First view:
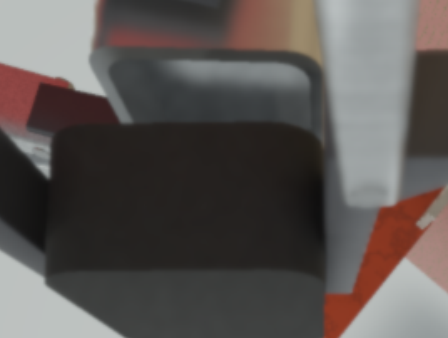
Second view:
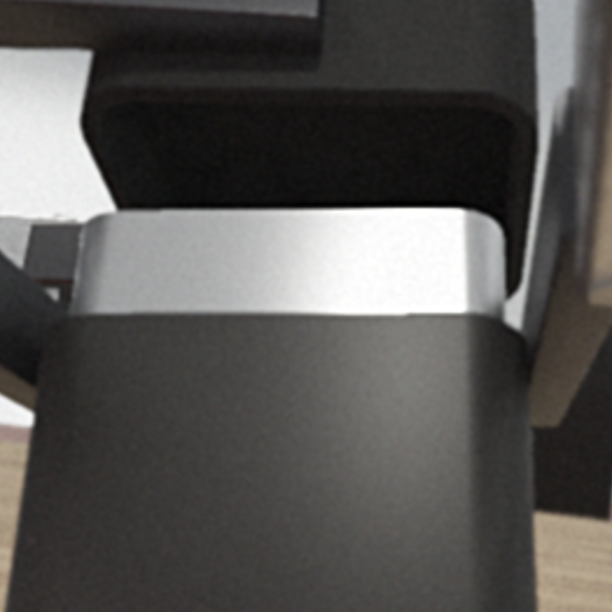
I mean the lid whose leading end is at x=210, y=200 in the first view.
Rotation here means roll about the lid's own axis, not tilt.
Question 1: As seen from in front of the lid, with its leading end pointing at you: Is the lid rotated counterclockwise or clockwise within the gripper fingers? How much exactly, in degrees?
0.0 degrees
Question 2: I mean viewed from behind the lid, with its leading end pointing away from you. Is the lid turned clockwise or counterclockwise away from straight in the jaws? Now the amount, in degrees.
0.0 degrees
